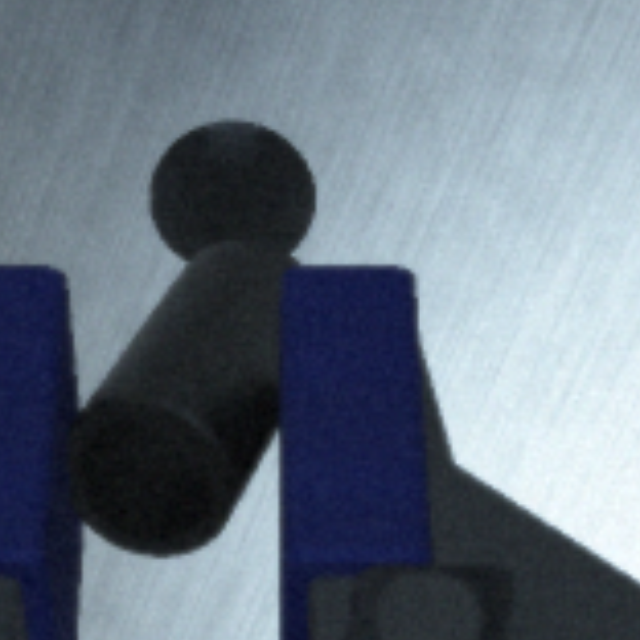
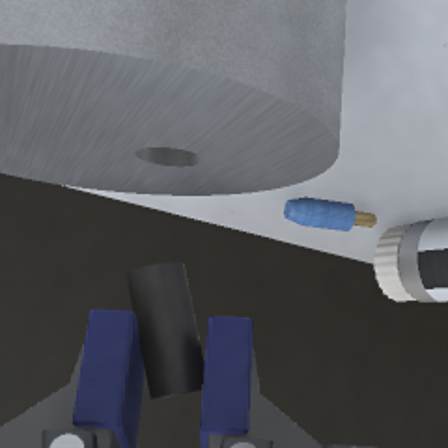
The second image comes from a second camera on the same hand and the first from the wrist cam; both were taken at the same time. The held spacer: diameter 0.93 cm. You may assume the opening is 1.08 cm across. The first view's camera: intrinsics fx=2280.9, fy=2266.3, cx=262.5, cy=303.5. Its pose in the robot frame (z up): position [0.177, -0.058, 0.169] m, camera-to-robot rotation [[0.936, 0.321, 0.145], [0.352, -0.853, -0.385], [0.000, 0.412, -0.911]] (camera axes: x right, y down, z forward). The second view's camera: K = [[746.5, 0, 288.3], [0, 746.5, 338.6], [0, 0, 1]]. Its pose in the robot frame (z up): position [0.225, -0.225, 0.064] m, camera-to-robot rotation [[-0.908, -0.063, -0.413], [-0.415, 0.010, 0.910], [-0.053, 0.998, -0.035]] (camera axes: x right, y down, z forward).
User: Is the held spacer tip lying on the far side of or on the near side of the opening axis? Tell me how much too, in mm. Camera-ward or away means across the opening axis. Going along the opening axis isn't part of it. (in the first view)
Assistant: 0.0 mm
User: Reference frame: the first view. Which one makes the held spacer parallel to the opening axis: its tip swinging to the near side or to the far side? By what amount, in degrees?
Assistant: 1 degree to the far side
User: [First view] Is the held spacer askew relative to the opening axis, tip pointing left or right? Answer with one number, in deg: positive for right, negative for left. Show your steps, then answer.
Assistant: Tip at [250, 313]
20 mm back along its center line: [145, 480]
If it were straight, that would be at [248, 480]
The difference has a component of 102.9 px left
At about 20.19 px/mm, that's 102.9 / 20.19 = 5.1 mm
Its back end leans asin(5.1 / 20) = 15° that way, so its tip points right
Answer: 15
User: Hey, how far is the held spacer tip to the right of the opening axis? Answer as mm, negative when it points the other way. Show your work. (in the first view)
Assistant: Tip at [250, 313], opening at [232, 199]
Gap along the axis ≈ 17.9 mm
Pushed straight in, it lands at [251, 198]
Its miss has a component of 19.0 px right
Scale that way ≈ 15.5 px/mm
Offset = 19.0 / 15.5 = 1.2 mm
Answer: 1.2
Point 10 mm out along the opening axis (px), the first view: [230, 259]
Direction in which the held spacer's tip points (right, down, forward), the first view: [0.26, -0.41, 0.87]
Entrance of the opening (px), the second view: [169, 157]
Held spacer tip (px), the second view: [155, 269]
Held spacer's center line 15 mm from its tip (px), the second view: [174, 362]
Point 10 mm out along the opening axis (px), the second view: [165, 220]
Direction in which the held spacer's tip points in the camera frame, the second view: [-0.20, -0.98, 0.03]
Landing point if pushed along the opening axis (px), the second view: [161, 156]
